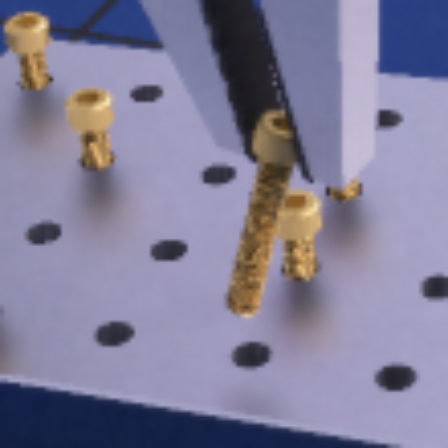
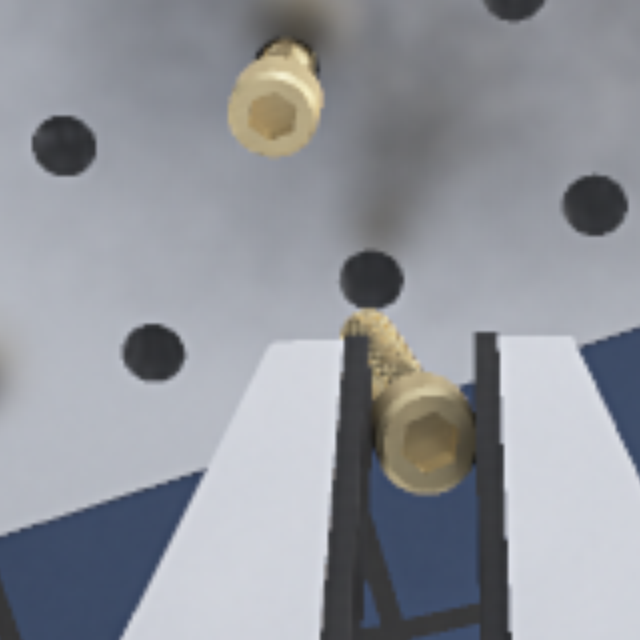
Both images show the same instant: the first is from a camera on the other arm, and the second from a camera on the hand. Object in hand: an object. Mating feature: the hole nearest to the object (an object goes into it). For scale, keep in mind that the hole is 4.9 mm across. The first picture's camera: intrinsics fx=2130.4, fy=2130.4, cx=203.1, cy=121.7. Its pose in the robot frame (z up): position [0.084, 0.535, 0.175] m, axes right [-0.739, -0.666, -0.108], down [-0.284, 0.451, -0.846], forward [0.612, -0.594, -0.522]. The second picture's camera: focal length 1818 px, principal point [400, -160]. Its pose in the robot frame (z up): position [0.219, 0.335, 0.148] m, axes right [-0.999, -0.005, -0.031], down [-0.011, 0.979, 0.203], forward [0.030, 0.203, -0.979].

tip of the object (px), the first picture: [241, 306]
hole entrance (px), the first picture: [251, 355]
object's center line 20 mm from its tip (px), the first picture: [277, 159]
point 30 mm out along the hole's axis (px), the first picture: [225, 139]
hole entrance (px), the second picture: [371, 280]
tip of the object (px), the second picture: [366, 336]
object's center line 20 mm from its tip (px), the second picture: [416, 418]
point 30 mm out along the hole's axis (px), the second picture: [347, 505]
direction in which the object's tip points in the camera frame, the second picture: [-0.17, 0.02, 0.99]
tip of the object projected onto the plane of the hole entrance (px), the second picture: [371, 289]
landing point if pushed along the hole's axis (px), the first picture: [247, 358]
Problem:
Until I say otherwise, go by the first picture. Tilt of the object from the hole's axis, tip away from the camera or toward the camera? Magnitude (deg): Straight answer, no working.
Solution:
toward, 1.1°
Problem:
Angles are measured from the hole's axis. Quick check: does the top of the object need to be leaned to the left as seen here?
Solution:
Yes.
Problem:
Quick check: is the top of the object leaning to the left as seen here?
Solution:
No.
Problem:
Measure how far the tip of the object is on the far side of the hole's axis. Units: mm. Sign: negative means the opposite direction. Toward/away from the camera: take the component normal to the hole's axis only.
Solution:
-1
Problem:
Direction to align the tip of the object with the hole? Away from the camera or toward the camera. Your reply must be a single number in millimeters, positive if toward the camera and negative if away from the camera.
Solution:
-1
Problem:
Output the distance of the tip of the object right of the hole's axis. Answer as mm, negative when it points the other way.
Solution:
0
